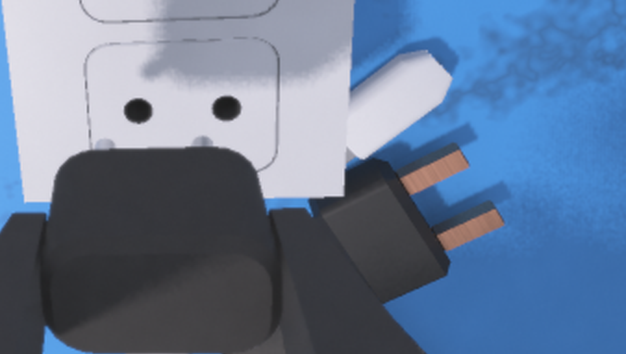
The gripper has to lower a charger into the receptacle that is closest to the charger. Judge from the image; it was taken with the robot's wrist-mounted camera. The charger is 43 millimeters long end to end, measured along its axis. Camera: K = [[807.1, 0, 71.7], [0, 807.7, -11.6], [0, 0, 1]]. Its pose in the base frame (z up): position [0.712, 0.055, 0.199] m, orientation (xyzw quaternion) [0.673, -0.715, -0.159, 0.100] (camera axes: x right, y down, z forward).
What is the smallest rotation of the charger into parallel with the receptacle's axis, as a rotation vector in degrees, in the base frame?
[0, 0, 0]
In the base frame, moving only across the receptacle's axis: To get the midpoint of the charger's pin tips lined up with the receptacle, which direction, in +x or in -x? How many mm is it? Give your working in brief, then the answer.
Move right ≈ 6.4 mm, along [0.04, -1.00, 0.00]
Move away from the camera ≈ 2.2 mm, along [-1.00, -0.04, 0.00]
x: 6.4 × 0.04 + 2.2 × -1.0 = -1.9 mm
Answer: 1.9 mm -x
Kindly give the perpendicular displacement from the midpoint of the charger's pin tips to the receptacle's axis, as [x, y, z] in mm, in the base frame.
[-1.9, -6.5, 0.0]
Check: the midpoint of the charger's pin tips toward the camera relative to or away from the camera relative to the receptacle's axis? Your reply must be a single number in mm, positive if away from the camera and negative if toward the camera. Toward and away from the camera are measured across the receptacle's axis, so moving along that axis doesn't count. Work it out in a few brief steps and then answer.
Tip at (153, 145), receptacle at (182, 109)
Gap along the axis ≈ 16.9 mm
Pushed straight in, it lands at (151, 102)
Its miss has a component of 8.8 px toward the camera
Scale that way ≈ 4.06 px/mm
Offset = 8.8 / 4.06 = 2.2 mm
Answer: -2.2
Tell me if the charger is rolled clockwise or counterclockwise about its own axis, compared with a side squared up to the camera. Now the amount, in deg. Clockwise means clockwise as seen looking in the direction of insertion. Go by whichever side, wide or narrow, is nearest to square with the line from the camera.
0°
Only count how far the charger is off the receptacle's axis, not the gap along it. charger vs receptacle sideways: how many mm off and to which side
6.4 mm, left
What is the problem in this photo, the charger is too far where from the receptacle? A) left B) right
A
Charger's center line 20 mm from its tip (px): (156, 207)
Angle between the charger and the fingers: 0°
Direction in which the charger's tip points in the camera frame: [0.07, -0.36, 0.93]
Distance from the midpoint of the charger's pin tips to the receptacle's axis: 6.8 mm
